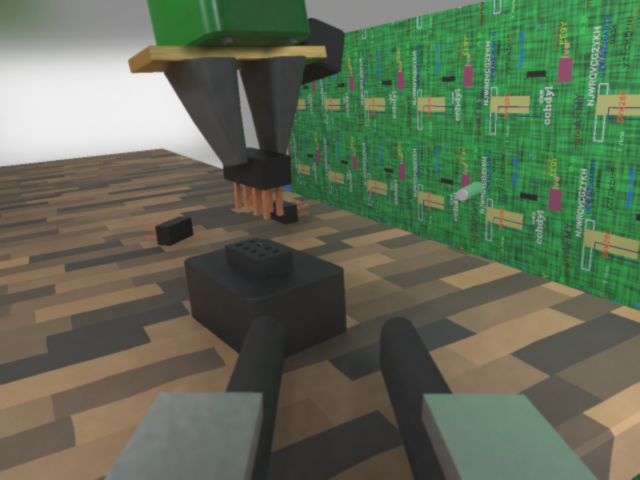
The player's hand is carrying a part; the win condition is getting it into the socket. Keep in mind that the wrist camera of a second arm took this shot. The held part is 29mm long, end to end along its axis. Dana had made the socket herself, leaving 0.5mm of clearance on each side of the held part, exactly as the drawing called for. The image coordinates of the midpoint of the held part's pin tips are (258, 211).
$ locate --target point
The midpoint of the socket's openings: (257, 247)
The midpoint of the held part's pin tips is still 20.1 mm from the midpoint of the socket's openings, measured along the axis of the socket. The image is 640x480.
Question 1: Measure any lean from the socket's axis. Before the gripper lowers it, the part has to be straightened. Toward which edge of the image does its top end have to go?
Left
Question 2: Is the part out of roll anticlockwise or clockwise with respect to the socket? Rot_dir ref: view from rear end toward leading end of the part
Anticlockwise
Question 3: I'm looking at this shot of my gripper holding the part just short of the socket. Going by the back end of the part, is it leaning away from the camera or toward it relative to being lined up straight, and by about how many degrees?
Toward the camera, 3.5°
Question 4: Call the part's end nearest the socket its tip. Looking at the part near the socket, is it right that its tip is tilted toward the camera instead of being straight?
No
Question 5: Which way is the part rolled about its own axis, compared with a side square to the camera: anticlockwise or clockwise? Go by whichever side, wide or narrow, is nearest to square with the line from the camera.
Anticlockwise
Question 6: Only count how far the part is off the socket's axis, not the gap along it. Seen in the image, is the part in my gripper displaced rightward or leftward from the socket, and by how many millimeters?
Rightward, 3 mm
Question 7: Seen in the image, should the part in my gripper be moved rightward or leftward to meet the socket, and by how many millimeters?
Leftward, 3 mm
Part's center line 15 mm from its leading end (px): (257, 182)
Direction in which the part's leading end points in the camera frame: [0.02, 0.94, 0.35]
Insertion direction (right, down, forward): [0.06, 0.95, 0.29]
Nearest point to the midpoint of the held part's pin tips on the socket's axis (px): (253, 210)
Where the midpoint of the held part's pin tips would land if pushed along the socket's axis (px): (262, 249)
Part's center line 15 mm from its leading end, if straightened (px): (255, 182)
